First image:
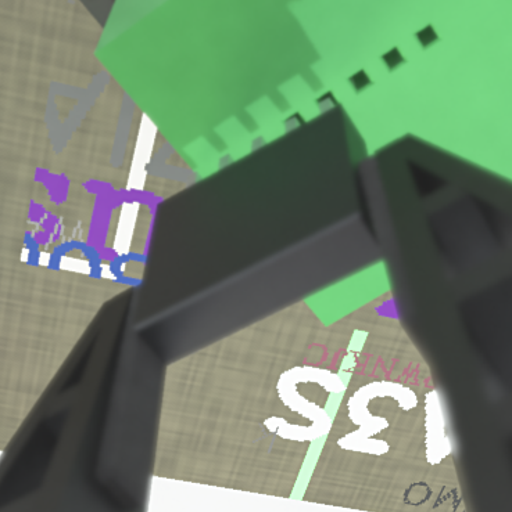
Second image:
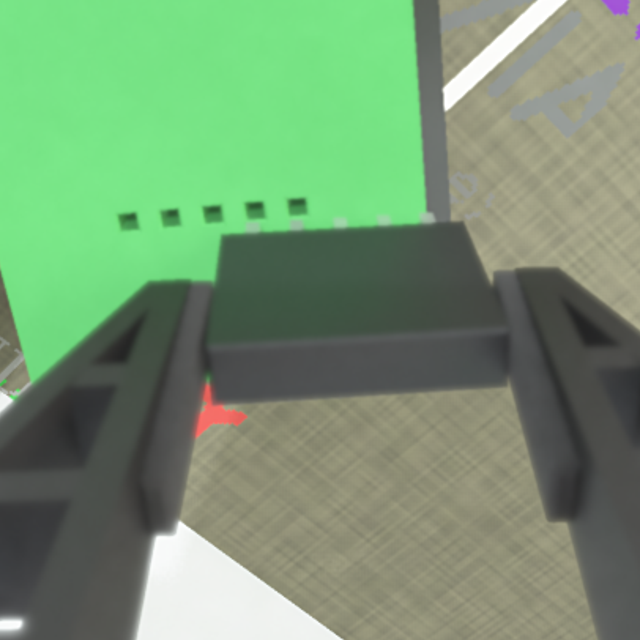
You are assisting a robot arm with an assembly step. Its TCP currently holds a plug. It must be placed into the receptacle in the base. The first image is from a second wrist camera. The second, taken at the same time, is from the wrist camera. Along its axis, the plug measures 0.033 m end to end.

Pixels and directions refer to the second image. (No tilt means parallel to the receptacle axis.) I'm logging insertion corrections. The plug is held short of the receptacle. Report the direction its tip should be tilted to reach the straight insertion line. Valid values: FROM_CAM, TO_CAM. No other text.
TO_CAM

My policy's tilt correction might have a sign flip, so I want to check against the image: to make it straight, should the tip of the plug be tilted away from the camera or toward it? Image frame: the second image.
The tip should be tilted toward the camera.

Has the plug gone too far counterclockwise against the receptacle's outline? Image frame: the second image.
No

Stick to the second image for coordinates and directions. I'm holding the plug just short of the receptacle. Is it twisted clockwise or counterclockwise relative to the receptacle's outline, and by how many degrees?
Clockwise, 3.5 degrees.

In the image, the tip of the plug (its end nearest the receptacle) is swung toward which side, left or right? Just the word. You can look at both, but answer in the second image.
left

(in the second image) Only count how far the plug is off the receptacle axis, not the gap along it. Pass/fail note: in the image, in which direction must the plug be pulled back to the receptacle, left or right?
Left

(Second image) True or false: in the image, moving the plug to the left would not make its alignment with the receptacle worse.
True

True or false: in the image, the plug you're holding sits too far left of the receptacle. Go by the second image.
False
